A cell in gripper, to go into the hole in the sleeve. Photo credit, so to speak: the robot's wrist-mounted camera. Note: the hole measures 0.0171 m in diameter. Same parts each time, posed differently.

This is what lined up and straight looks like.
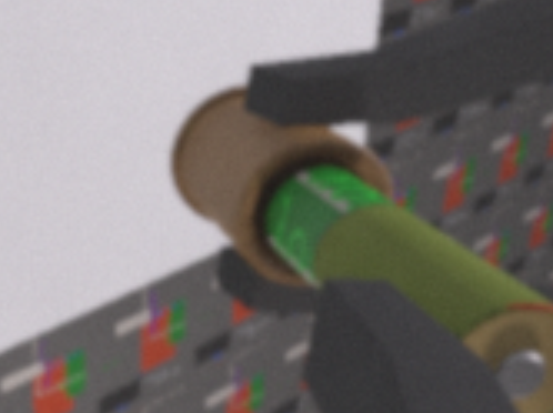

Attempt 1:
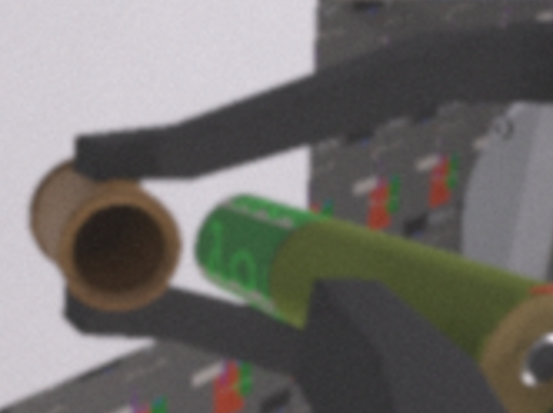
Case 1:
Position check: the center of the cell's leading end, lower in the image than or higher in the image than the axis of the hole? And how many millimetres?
8.8 mm higher
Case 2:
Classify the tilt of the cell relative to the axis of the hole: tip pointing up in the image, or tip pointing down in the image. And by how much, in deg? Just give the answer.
1° up
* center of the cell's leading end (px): (236, 241)
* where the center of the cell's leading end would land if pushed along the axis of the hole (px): (179, 202)

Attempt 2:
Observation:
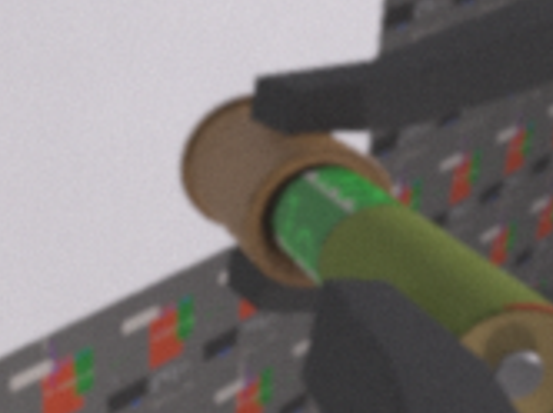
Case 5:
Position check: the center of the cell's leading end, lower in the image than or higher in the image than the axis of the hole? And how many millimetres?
2.7 mm higher
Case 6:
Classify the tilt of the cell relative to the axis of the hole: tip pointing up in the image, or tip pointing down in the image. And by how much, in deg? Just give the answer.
0°
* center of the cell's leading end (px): (325, 215)
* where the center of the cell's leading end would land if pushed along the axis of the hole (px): (307, 201)

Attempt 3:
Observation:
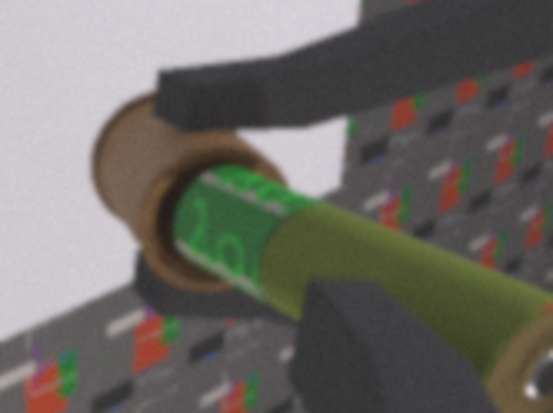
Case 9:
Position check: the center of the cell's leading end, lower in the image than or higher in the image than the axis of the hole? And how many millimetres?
1.6 mm higher
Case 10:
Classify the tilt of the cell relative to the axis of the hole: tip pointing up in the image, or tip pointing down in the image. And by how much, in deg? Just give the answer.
1° up
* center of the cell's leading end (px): (216, 214)
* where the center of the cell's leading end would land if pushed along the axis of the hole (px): (211, 209)

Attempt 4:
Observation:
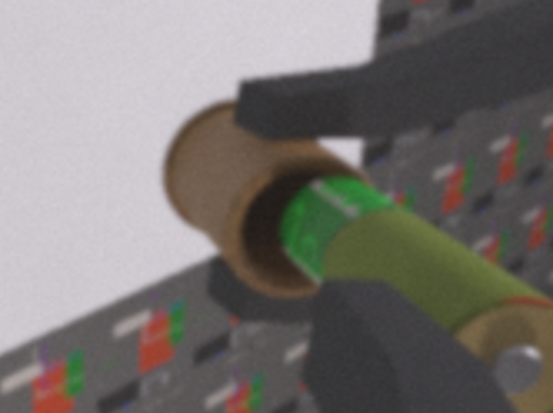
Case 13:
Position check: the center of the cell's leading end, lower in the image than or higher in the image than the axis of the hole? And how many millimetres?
1.2 mm higher
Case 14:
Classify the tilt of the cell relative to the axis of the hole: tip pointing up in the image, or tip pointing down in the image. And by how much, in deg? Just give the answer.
2° down
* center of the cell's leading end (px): (331, 225)
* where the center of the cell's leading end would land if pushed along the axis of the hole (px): (325, 219)

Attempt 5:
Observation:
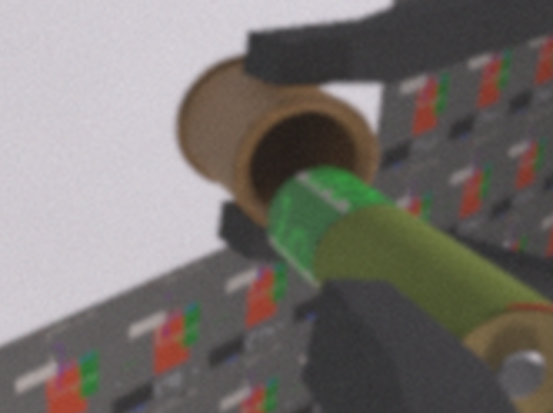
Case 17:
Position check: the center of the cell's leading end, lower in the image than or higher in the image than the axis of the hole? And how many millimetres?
3.4 mm lower
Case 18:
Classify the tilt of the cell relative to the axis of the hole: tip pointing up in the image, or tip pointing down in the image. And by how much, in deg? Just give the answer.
0°
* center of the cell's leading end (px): (316, 215)
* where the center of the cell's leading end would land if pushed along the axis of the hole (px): (280, 186)
